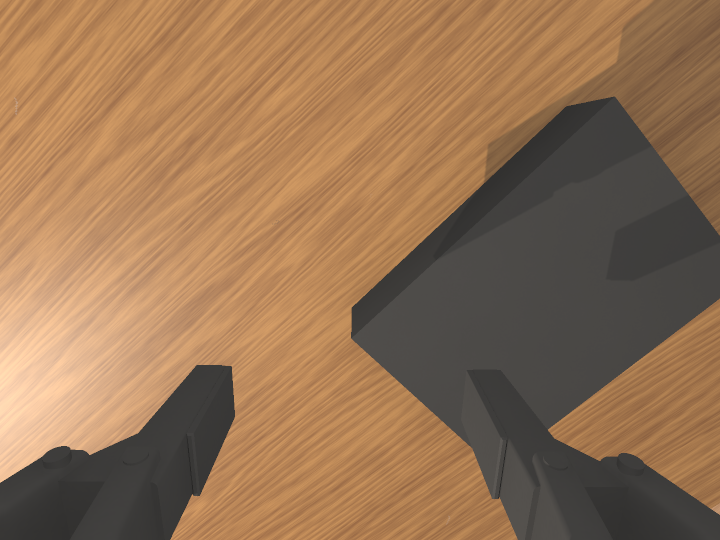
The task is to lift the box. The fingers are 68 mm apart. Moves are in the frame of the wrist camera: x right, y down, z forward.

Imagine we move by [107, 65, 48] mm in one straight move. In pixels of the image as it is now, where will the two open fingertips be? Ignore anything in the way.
[530, 514] and [693, 516]

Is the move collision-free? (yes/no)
yes

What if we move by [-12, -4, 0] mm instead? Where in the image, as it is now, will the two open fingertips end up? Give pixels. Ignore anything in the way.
[193, 378] and [423, 382]

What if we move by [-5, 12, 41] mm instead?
[253, 392] and [425, 394]
